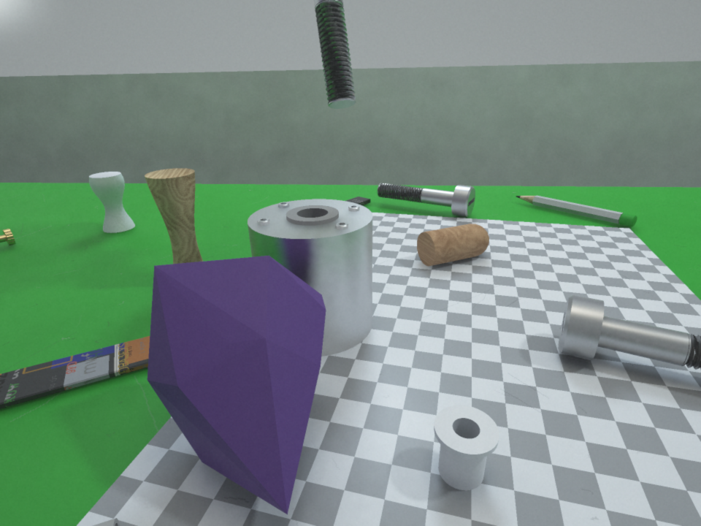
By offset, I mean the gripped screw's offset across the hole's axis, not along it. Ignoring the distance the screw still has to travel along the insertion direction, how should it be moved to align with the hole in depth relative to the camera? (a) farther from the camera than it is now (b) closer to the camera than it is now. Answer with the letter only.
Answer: b
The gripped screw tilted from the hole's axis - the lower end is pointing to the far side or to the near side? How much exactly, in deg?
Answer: Near side, 20 degrees
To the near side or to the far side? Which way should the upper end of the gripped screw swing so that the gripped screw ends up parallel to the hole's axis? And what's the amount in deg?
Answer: Near side, 20 degrees
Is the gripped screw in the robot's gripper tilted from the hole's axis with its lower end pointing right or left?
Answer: Right
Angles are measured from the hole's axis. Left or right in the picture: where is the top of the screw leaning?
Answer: Left
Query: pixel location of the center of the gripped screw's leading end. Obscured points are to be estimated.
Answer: [342, 104]
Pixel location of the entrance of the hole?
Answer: [312, 212]
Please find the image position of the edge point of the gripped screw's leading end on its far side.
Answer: [342, 108]
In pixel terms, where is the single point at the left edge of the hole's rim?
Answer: [296, 213]
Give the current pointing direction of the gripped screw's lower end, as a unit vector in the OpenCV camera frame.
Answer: [0.13, 0.99, 0.08]
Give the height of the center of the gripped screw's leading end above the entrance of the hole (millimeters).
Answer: 50 mm
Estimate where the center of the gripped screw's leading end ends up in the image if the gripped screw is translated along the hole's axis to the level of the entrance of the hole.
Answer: [344, 193]
